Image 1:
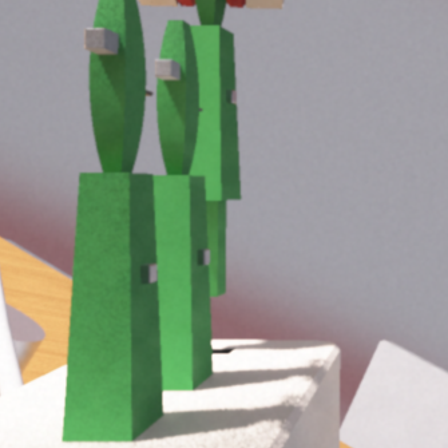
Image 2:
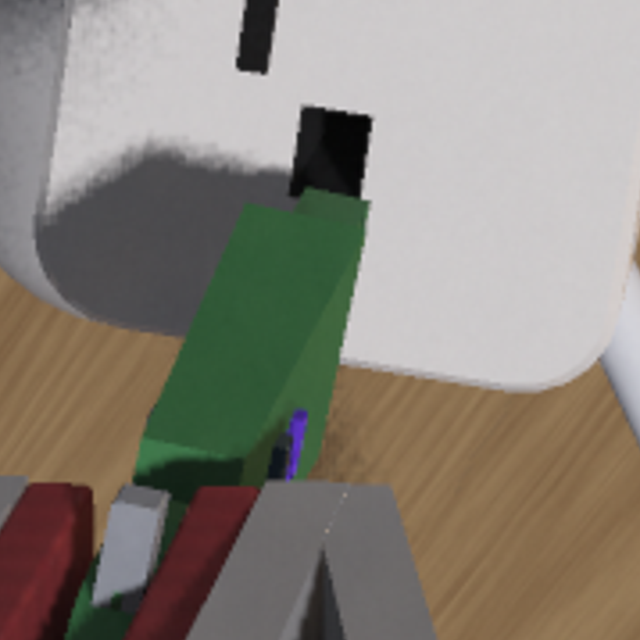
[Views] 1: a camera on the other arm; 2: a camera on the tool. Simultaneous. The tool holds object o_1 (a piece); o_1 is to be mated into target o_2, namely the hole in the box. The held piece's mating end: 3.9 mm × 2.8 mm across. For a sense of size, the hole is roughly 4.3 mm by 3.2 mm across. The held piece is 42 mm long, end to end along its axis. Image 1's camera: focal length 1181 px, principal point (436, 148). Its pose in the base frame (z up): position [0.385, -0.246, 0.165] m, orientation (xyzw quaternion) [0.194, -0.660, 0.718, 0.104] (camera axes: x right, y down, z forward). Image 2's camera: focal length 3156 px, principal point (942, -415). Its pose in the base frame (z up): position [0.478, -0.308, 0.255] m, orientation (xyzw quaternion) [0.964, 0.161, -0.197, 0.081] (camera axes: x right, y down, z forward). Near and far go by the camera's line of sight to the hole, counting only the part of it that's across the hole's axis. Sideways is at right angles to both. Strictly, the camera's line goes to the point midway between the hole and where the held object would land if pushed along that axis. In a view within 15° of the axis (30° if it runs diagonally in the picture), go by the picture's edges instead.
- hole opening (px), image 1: (218, 351)
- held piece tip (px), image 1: (209, 295)
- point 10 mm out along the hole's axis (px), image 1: (218, 257)
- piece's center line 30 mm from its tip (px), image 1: (210, 17)
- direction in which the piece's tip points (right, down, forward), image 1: [0.00, 1.00, -0.03]
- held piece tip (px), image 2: (330, 236)
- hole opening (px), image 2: (330, 156)
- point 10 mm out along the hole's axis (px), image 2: (285, 238)
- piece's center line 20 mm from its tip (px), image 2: (229, 435)
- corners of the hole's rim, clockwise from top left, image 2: (301, 104), (373, 116), (359, 208), (287, 196)
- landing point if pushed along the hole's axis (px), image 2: (354, 188)
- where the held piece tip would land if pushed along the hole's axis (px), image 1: (208, 349)
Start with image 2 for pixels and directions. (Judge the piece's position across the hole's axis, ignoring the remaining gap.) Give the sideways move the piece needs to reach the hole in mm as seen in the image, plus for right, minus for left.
-2 mm
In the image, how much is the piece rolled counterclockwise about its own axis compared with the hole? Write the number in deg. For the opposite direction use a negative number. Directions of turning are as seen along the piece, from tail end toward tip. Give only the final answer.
-3
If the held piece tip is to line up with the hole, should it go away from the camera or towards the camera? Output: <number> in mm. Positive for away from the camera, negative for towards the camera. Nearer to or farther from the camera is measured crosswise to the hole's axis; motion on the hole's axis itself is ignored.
-1
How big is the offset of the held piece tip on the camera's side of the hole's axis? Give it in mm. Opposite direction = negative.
-1
